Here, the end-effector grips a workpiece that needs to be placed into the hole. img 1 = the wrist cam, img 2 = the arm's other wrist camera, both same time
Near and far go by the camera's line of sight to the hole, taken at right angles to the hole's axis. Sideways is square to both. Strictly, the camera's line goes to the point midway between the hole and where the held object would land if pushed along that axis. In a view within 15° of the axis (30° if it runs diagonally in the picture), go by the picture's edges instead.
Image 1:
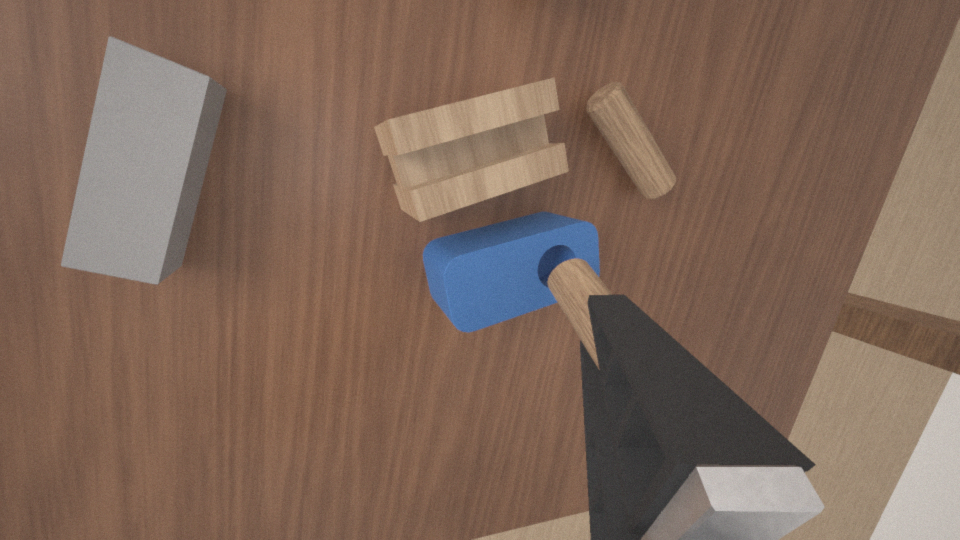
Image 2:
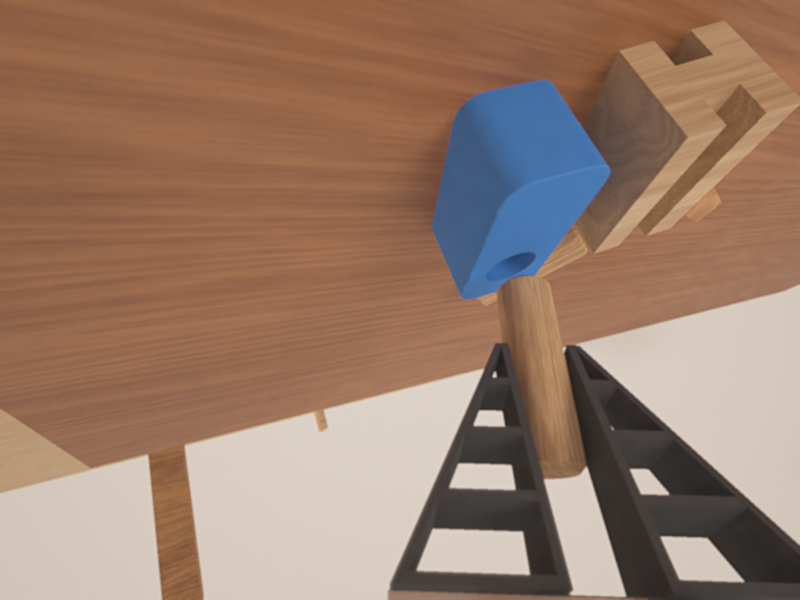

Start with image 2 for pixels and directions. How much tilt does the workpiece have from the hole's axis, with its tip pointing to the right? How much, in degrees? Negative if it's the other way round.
14

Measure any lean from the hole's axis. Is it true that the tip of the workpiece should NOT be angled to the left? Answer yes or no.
no

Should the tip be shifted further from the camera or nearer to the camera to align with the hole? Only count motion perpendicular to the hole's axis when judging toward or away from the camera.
further

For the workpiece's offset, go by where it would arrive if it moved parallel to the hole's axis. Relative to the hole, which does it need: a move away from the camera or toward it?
away

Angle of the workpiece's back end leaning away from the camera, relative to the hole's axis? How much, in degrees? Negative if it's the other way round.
-18
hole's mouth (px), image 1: (557, 267)
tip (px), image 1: (566, 274)
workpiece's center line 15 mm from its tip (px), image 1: (584, 298)
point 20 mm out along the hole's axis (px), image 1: (586, 280)
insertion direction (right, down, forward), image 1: [-0.38, -0.27, 0.89]
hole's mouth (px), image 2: (510, 267)
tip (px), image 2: (522, 287)
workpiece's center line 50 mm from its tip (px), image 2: (544, 428)
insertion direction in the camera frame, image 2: [-0.32, -0.87, 0.37]
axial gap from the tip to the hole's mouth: 9.2 mm
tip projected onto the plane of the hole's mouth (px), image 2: (511, 265)
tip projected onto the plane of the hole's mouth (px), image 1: (554, 268)
